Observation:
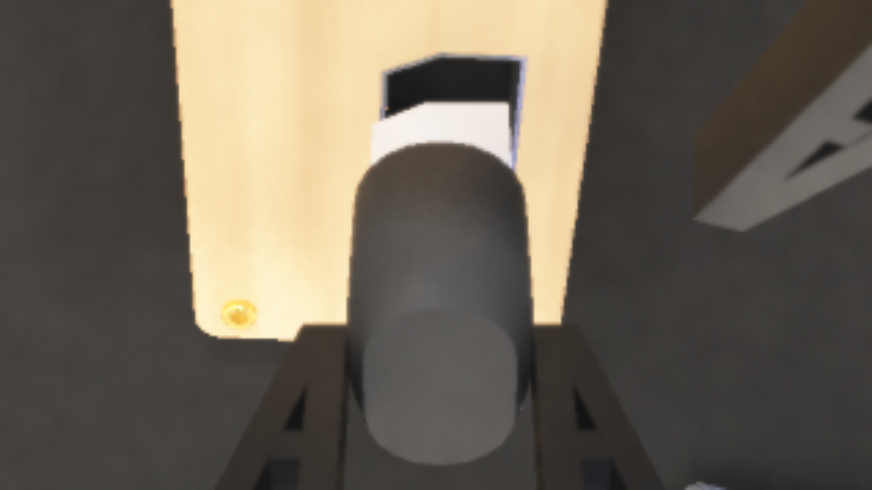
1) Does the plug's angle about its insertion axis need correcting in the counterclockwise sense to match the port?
No.
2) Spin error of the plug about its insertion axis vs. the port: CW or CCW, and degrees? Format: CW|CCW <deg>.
CCW 3
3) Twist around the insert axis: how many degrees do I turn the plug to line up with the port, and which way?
3°, clockwise
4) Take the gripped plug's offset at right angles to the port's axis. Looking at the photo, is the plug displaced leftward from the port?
Yes
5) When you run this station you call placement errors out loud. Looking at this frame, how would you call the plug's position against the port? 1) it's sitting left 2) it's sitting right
1
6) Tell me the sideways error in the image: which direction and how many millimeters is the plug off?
Left, 1.0 mm
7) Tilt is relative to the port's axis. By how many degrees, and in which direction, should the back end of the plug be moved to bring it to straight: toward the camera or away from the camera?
9°, away from the camera
